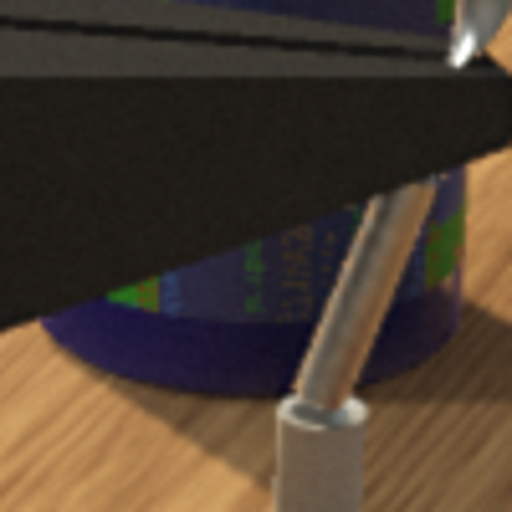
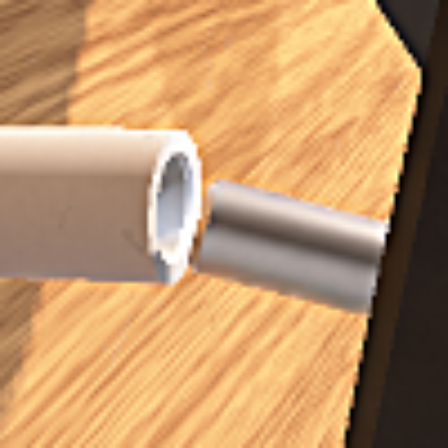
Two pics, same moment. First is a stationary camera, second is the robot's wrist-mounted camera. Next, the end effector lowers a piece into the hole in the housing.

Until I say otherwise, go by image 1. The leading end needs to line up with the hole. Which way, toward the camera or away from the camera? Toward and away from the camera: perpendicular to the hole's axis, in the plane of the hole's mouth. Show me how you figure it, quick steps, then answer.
Image 1: leading end at (318, 401), hole at (321, 411)
Image 2: leading end at (197, 223), hole at (175, 207)
Let g be the gap along the axis, d the offset away from image 1's camera, and s the offset to the right in image 1
s ≈ -0.5 mm
In image 1 it looks 1.1 mm out along the axis: 0.91 g + 0.42 d = 1.1
In image 2 it looks 1.0 mm across the axis (down is positive): -0.6 d + 0.8 s = 1.0
Solving: g = 2.3 mm, d = -2.3 mm
=> away

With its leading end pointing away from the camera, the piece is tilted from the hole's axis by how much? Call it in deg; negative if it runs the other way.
-6
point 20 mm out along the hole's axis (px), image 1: (328, 252)
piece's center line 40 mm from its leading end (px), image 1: (448, 90)
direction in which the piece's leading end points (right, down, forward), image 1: [-0.40, 0.89, 0.21]
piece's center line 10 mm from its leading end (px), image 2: (349, 262)
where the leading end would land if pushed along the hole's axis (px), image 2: (163, 222)
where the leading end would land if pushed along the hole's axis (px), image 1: (317, 419)
